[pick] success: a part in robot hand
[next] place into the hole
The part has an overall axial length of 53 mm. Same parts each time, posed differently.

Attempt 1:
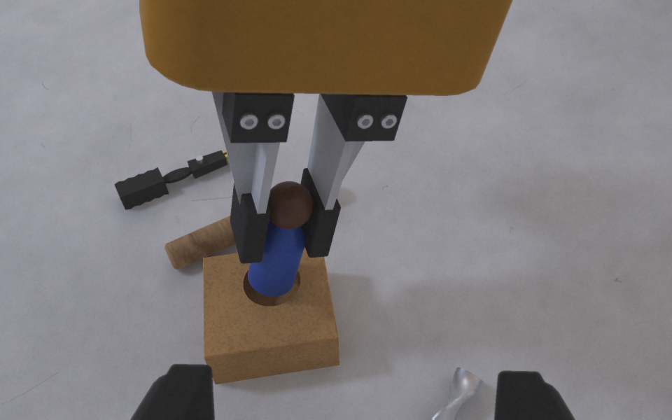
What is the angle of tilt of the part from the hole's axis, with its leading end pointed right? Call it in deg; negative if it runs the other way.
-15

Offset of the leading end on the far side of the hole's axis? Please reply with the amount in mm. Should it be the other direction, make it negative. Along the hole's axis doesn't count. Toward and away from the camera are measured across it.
0

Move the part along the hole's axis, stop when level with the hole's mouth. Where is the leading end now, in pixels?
(271, 282)

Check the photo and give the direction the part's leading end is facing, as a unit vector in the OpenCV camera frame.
[-0.22, 0.67, 0.70]

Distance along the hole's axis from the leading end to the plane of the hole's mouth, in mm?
3 mm

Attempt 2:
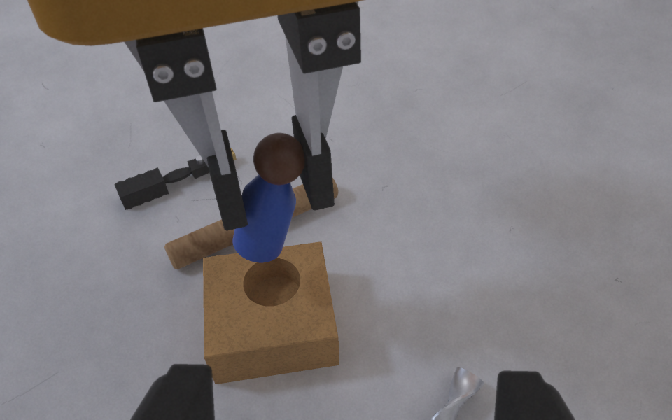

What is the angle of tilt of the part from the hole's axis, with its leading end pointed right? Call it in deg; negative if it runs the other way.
-17

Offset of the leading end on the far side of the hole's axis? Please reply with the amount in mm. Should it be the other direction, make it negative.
2

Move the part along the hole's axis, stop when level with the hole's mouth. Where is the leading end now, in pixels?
(265, 279)

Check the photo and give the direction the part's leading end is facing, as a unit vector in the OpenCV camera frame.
[-0.26, 0.68, 0.69]

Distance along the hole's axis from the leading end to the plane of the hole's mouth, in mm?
25 mm

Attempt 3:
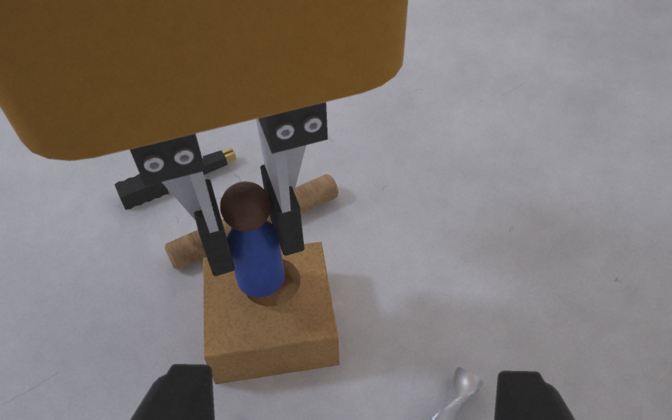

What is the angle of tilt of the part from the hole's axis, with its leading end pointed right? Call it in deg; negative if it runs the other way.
0

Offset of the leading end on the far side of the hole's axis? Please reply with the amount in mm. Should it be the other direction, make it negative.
-3

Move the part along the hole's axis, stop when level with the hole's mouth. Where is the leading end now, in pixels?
(263, 288)

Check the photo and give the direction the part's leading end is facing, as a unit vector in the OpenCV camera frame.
[0.02, 0.64, 0.76]

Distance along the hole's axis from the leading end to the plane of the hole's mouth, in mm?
8 mm

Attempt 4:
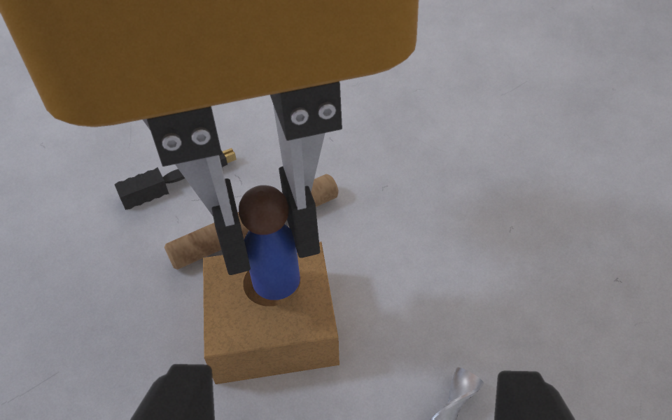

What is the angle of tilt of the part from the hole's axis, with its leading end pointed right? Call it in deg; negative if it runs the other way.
0

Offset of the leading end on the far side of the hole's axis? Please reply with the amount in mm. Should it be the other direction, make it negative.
-4

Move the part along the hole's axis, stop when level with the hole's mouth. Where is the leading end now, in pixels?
(277, 289)

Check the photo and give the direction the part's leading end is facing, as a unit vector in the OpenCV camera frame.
[0.02, 0.64, 0.77]

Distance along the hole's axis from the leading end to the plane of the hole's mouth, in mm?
7 mm

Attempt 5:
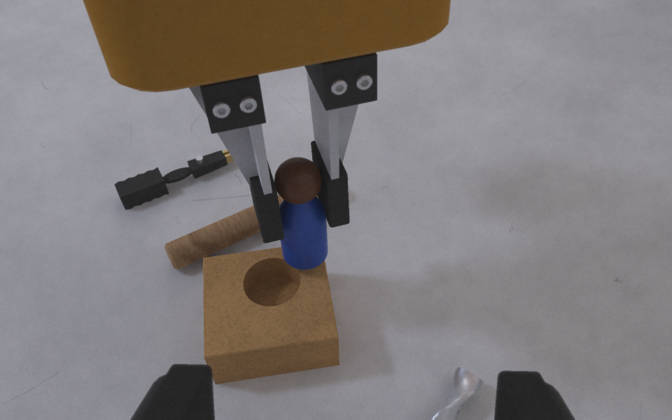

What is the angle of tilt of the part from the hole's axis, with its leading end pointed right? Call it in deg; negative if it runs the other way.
0

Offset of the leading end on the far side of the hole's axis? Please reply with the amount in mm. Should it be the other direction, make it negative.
10

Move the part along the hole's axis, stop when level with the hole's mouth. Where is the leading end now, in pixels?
(305, 257)

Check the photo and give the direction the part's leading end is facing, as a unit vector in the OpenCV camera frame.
[0.02, 0.64, 0.76]

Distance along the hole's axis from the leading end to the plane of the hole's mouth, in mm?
4 mm

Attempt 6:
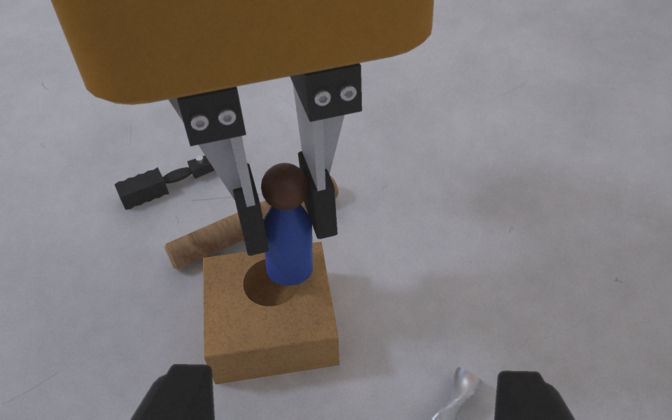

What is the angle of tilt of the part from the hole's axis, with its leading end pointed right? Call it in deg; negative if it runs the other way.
-3

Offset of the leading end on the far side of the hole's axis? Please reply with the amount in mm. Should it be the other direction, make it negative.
2

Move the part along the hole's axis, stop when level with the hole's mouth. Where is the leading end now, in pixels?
(290, 274)

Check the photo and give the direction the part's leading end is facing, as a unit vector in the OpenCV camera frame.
[-0.01, 0.74, 0.67]

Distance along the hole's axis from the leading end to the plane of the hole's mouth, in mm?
4 mm

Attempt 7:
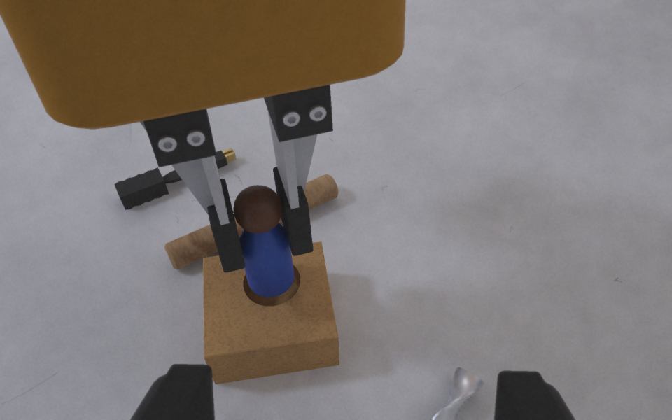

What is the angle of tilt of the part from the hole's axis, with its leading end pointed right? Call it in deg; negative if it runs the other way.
0

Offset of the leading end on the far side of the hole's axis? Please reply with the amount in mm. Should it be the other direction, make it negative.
0

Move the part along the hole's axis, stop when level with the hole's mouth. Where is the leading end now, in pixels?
(271, 281)

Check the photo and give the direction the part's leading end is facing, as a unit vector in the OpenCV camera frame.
[0.02, 0.64, 0.76]

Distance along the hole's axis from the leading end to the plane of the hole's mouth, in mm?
3 mm

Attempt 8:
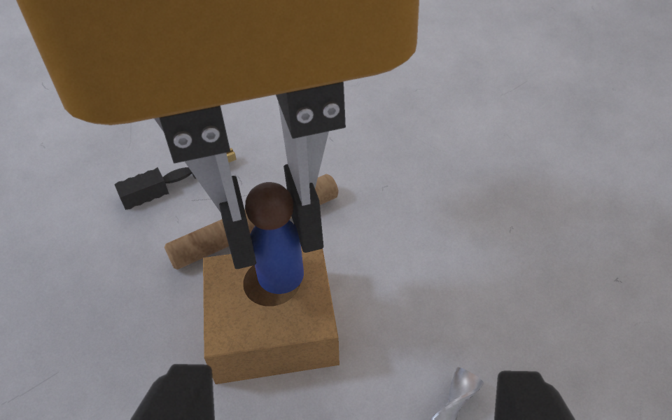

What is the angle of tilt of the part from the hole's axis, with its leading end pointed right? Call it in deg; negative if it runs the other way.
0

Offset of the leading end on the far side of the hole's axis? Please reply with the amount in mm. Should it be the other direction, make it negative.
1

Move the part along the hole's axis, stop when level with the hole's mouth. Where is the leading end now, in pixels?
(281, 277)

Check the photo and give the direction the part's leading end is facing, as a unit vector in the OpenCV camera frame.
[0.02, 0.64, 0.76]

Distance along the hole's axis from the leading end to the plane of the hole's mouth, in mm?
2 mm
